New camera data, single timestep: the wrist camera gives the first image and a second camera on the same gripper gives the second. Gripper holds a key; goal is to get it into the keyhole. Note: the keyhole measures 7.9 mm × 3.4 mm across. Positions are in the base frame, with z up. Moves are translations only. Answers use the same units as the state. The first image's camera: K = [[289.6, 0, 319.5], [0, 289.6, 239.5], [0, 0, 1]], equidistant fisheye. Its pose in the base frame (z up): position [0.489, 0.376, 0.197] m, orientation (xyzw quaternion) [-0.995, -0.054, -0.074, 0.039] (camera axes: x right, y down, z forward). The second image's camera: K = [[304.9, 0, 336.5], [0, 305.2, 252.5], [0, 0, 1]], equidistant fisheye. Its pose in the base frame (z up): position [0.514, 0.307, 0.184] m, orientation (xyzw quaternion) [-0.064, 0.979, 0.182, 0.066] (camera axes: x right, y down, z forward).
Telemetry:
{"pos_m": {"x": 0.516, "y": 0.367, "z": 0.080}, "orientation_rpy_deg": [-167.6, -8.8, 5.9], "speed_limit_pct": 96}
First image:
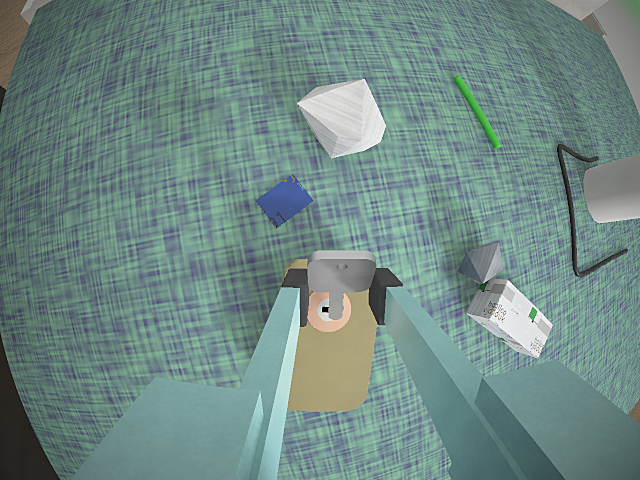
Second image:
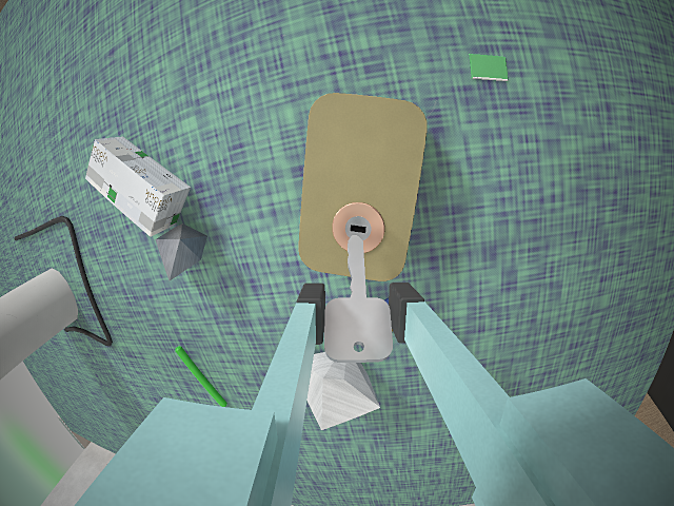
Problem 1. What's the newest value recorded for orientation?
[-167.6, -8.8, 5.9]
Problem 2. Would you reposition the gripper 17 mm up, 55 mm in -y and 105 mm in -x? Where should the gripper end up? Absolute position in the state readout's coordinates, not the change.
{"x": 0.411, "y": 0.312, "z": 0.097}
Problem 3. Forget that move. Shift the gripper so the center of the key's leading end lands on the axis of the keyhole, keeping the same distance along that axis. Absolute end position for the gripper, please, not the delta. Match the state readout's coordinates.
{"x": 0.516, "y": 0.368, "z": 0.080}
